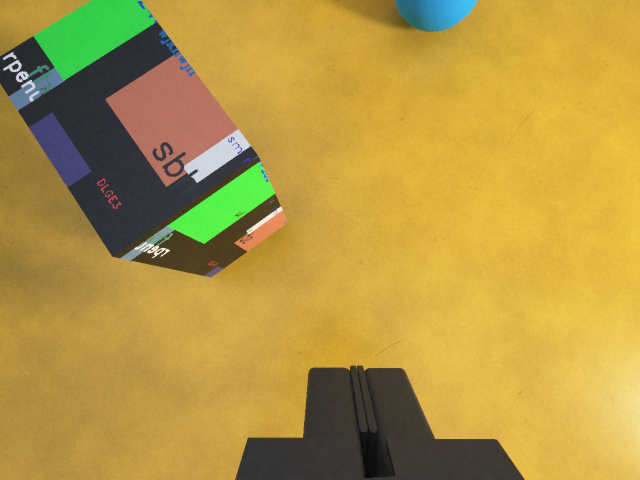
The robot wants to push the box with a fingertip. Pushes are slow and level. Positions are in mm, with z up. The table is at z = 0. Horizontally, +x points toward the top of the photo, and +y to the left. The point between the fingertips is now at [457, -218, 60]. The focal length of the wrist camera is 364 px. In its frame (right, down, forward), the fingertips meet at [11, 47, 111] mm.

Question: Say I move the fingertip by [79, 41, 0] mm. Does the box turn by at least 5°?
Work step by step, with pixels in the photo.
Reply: The push goes from [356, 392] to [232, 148].
In the photo, it goes mostly up.
The center of mass is at [178, 164]. Projected to the push's height, it's at [158, 145].
The push's line passes right of the center of mass.
Pushing up, right of the center of mass, turns it counterclockwise.
Answer: Yes

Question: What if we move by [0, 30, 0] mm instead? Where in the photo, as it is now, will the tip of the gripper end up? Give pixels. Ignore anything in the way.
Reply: [259, 392]

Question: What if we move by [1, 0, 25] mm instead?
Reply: [365, 413]

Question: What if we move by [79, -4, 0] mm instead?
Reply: [363, 149]
